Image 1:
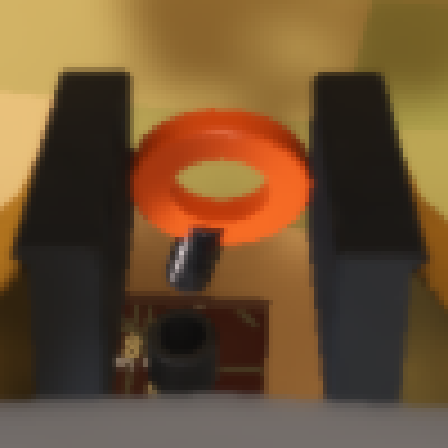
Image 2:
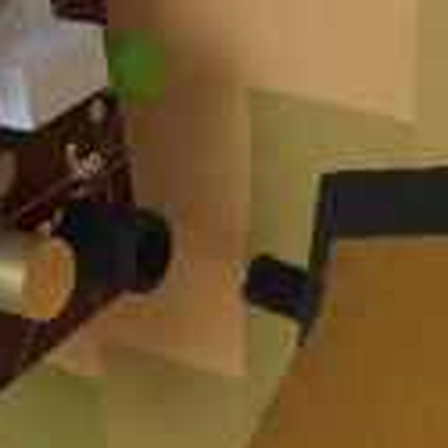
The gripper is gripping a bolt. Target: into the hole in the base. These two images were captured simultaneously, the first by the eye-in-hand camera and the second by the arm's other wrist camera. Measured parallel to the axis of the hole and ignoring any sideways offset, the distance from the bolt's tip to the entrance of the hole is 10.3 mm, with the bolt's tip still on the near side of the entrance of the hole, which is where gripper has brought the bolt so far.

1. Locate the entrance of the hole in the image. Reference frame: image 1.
(181, 334)
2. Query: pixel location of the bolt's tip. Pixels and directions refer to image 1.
(187, 275)
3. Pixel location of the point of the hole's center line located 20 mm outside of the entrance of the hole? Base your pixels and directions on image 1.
(179, 224)
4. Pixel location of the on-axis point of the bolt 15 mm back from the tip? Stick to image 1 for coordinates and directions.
(218, 187)
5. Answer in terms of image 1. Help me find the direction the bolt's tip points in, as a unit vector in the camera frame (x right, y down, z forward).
[-0.22, 0.77, 0.61]
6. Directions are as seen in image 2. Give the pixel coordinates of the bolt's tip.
(253, 276)
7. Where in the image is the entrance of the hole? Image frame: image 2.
(152, 253)
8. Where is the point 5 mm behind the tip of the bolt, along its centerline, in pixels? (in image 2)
(302, 295)
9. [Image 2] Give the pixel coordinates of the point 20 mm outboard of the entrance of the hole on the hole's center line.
(344, 293)
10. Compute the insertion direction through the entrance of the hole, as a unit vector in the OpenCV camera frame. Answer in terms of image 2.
[-0.91, -0.20, 0.36]
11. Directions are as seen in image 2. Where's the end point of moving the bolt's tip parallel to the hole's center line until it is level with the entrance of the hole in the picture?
(157, 256)
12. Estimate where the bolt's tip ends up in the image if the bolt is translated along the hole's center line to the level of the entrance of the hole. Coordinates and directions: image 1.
(188, 329)
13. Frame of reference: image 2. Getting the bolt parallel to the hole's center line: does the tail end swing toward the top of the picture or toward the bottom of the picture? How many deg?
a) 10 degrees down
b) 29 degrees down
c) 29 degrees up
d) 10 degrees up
d
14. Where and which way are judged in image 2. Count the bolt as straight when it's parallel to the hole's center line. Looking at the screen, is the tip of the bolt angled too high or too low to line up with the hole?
Too high
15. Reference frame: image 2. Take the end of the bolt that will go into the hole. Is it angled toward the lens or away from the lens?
Toward the lens
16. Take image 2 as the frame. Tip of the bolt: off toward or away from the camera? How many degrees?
Toward, 7°
